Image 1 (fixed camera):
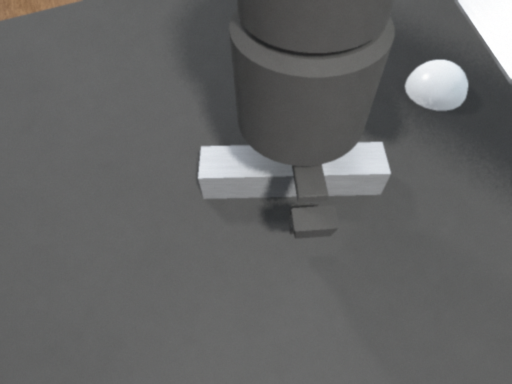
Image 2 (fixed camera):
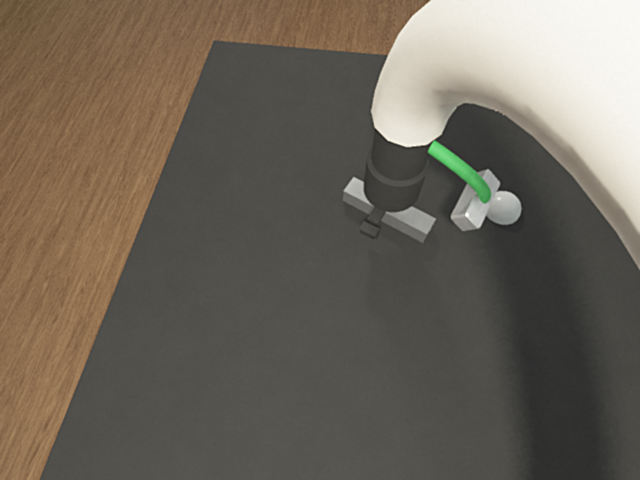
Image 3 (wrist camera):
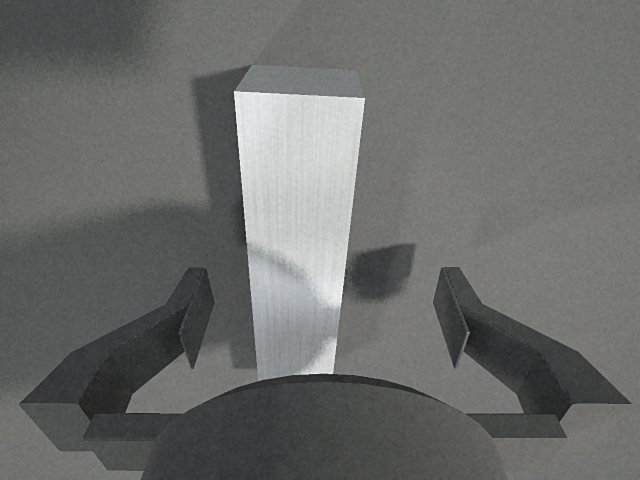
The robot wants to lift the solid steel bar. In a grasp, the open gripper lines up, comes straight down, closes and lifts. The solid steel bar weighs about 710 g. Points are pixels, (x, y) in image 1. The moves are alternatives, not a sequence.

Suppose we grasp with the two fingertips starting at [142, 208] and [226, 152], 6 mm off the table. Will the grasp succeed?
No.

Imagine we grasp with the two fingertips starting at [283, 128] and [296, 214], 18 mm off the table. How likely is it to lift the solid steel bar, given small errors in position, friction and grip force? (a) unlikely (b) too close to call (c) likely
c

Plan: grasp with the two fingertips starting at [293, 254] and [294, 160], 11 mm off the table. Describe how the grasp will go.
A finger hits the solid steel bar on the way in.
